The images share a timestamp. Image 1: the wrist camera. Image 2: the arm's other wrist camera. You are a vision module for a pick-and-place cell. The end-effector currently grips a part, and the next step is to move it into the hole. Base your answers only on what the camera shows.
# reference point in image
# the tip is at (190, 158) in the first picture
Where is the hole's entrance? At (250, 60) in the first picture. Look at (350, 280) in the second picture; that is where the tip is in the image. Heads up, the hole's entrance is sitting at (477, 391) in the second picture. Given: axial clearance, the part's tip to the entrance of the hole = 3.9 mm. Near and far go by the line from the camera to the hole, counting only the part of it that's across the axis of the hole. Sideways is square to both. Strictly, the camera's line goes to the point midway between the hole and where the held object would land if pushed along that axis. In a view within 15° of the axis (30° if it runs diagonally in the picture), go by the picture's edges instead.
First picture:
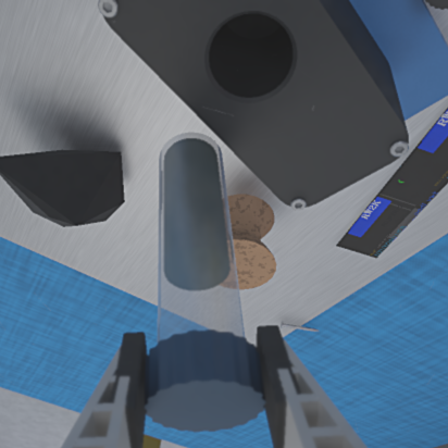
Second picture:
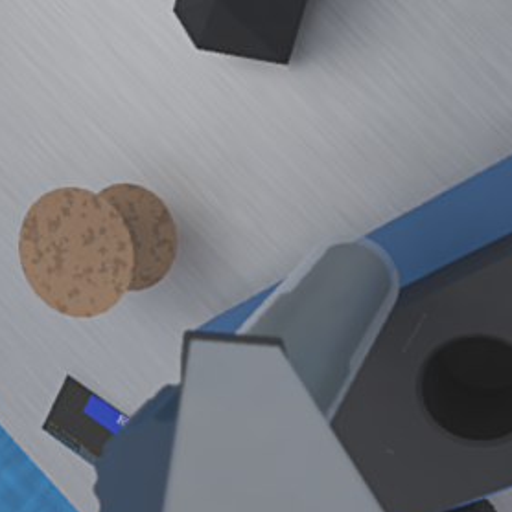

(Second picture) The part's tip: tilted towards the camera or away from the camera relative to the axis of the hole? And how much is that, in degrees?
Towards, 9°

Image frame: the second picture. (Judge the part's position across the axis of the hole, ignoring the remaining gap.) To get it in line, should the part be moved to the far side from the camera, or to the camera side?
To the far side from the camera, 13 mm.

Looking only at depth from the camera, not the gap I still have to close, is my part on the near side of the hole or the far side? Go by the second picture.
It's on the near side.
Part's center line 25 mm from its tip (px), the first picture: (193, 198)
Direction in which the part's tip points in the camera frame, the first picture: [-0.03, -0.79, 0.62]
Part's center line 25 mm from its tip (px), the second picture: (326, 314)
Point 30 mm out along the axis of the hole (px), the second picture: (469, 429)
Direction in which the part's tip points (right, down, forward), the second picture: [0.40, -0.40, 0.83]
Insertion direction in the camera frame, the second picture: [0.38, -0.25, 0.89]
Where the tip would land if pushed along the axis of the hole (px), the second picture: (353, 278)
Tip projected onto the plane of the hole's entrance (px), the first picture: (191, 153)

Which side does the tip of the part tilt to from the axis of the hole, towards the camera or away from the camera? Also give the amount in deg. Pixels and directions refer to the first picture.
Away, 1°

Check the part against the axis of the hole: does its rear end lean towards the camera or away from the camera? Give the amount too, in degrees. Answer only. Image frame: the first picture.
Towards, 1°
